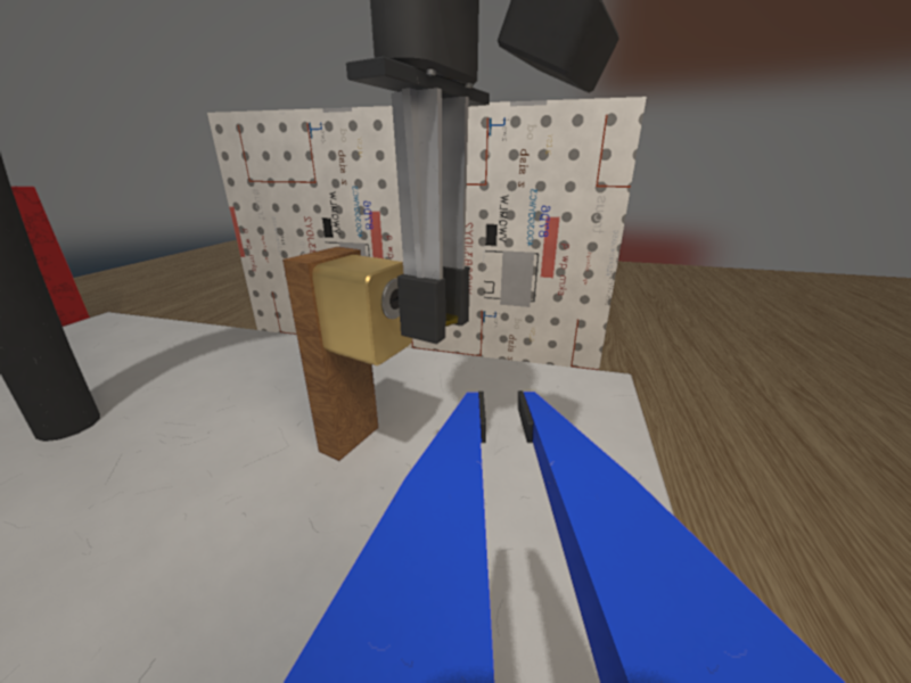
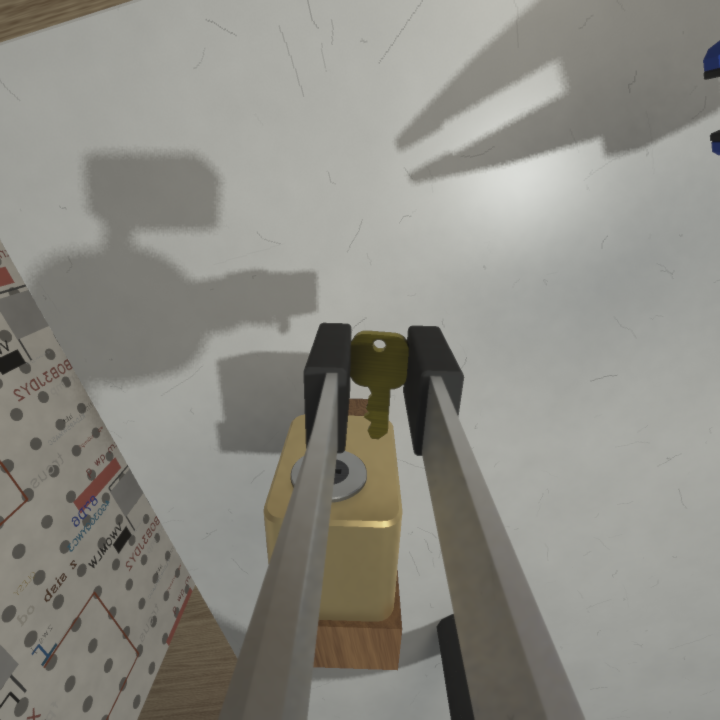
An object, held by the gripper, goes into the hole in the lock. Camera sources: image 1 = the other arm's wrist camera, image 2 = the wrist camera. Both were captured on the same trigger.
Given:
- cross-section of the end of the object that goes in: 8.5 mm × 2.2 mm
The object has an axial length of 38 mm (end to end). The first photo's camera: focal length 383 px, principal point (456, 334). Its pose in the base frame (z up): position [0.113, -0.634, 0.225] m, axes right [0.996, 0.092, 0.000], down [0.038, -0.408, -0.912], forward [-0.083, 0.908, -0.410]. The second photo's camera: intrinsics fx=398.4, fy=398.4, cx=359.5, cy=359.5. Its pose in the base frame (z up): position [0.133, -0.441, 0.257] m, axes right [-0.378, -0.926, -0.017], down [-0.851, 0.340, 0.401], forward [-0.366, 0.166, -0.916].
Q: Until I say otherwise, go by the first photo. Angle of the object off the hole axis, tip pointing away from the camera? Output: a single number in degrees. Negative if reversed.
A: 0

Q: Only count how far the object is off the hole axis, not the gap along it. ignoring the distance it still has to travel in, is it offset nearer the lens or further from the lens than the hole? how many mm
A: nearer the lens, 14.5 mm

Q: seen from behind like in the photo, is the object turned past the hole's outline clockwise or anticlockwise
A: clockwise

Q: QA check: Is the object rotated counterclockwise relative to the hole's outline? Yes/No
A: No

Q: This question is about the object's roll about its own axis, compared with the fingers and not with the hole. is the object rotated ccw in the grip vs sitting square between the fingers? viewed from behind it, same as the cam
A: no

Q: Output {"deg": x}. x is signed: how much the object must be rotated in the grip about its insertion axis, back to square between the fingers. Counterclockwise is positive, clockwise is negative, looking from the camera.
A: {"deg": 8}
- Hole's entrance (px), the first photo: (396, 299)
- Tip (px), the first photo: (400, 310)
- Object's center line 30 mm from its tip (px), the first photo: (441, 319)
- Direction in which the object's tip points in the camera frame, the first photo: [-0.88, -0.20, 0.44]
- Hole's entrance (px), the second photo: (329, 471)
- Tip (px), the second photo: (375, 437)
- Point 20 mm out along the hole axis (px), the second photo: (328, 424)
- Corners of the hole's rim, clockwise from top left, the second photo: (317, 468), (341, 469), (341, 473), (316, 473)
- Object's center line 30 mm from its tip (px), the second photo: (379, 357)
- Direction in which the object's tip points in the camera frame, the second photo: [-0.03, 0.91, 0.40]
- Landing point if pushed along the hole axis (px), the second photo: (373, 472)
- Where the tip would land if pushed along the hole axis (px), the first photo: (381, 306)
